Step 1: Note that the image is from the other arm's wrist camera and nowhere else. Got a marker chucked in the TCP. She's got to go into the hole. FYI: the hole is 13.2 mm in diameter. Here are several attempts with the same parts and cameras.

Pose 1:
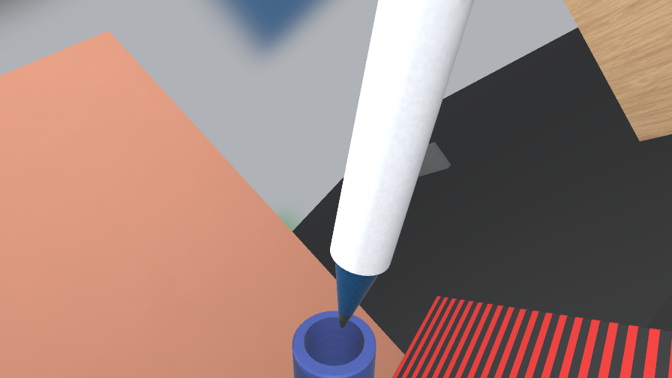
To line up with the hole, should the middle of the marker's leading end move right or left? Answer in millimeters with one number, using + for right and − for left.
-2
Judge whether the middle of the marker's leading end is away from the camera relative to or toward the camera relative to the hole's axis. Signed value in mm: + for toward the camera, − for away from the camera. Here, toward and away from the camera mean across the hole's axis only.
-3
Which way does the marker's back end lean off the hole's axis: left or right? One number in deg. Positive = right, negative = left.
9

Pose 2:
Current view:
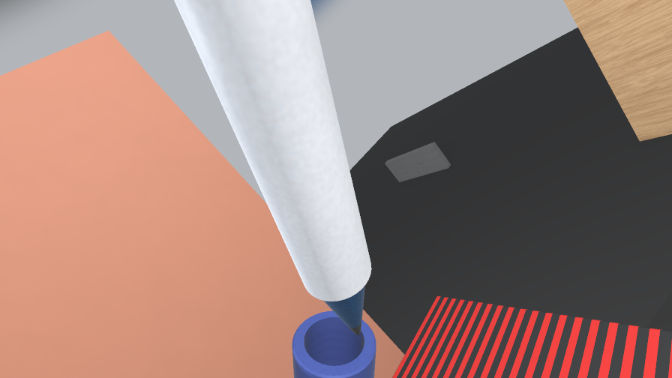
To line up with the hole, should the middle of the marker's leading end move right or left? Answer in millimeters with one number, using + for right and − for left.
-5
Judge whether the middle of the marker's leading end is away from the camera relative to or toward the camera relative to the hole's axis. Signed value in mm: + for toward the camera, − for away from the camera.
1
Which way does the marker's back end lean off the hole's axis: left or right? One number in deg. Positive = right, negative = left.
-12

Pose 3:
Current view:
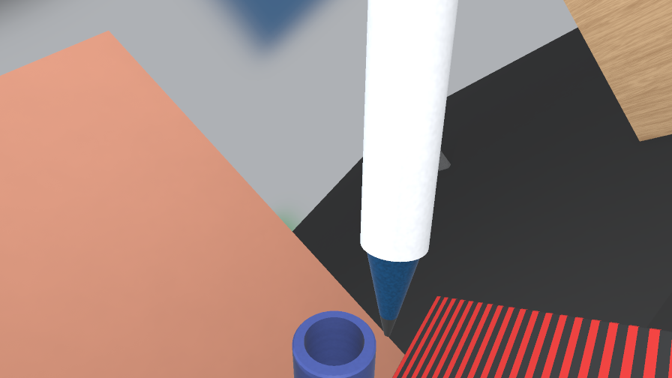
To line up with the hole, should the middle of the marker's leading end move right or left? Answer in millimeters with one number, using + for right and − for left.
-11
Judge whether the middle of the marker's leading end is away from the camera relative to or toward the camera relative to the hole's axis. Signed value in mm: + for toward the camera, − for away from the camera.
3
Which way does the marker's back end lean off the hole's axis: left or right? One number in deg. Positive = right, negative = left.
0

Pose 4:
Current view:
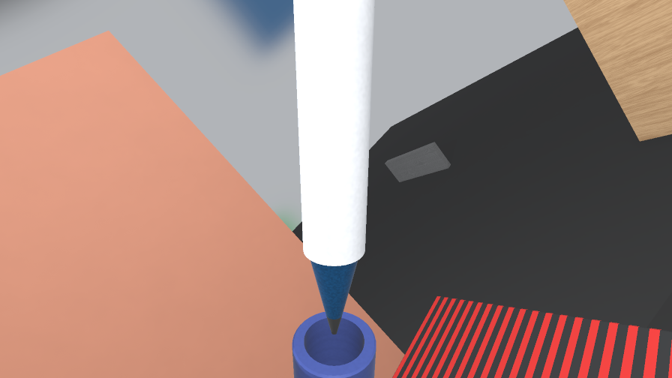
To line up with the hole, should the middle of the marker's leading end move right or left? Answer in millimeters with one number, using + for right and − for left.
0
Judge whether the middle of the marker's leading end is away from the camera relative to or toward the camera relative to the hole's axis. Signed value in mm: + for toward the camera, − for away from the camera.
0
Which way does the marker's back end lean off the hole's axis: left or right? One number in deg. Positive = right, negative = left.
0

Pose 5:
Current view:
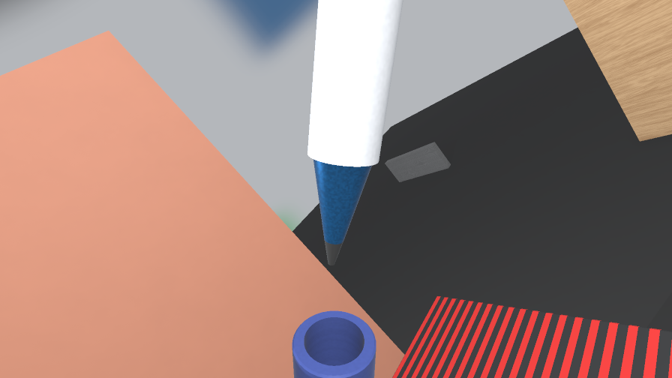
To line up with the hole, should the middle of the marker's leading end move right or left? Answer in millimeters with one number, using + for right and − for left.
1
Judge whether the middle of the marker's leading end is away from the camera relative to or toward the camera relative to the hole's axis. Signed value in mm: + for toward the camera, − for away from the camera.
2
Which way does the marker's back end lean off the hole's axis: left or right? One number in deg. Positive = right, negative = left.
6

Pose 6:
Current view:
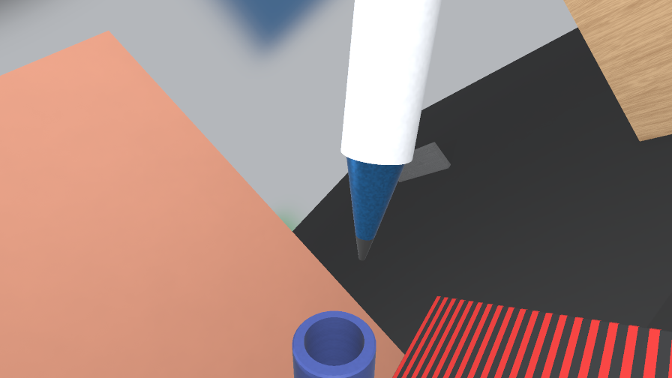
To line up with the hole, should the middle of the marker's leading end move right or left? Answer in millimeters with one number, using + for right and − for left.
-5
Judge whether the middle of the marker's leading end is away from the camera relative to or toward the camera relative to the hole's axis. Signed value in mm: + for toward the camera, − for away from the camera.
1
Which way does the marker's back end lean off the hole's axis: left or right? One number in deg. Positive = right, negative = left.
5

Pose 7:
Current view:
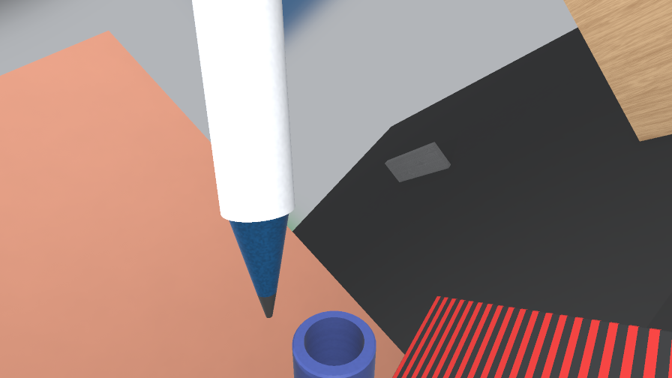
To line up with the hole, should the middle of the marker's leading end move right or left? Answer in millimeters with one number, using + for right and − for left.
13
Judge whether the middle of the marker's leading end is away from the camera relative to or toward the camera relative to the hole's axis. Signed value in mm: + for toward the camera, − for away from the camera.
5
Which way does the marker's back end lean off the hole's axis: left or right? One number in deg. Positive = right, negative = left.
-1
